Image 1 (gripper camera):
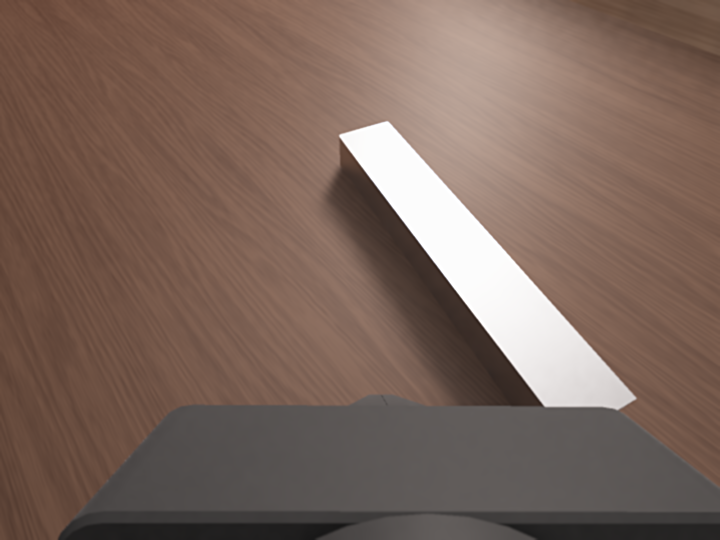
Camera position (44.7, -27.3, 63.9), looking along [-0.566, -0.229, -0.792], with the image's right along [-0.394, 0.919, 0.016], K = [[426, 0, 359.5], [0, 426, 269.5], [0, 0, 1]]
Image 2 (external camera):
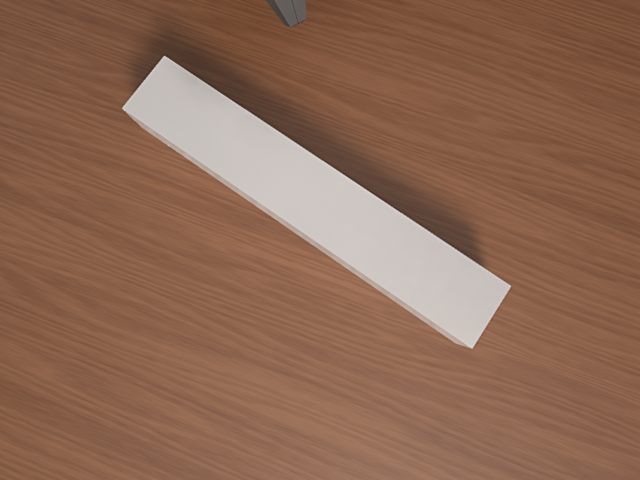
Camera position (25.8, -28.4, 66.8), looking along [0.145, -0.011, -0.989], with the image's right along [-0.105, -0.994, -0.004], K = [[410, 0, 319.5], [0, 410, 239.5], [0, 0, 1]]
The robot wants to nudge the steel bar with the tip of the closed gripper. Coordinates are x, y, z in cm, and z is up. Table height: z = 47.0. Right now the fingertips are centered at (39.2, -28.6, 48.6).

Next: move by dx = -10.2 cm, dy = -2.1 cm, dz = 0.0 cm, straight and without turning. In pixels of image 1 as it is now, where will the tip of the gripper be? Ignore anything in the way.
(415, 208)

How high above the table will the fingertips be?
1.6 cm

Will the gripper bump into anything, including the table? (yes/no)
yes
